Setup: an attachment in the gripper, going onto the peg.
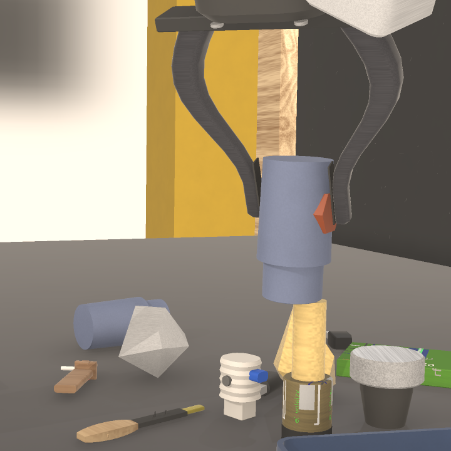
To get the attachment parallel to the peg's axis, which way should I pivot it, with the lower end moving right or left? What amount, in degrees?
Right, 1 degree

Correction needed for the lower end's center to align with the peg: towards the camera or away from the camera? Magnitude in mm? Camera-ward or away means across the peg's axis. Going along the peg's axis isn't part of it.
Hard to tell from this view: somewhere between 3 mm towards and 9 mm away. I'd look again from closer, or from another side.

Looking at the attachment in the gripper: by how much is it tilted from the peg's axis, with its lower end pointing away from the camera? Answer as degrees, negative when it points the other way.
5

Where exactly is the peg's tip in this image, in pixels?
[310, 300]

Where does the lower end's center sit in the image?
[291, 296]

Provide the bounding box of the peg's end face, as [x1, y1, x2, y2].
[293, 297, 326, 303]

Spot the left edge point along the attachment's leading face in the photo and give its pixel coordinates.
[262, 294]

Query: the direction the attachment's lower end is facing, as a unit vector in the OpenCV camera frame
[-0.03, 0.98, 0.17]

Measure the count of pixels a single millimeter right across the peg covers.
2.2

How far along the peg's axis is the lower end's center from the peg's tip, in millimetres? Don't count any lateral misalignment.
3 mm

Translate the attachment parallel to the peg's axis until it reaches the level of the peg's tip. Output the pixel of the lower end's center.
[291, 302]

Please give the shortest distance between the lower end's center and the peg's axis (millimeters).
11 mm
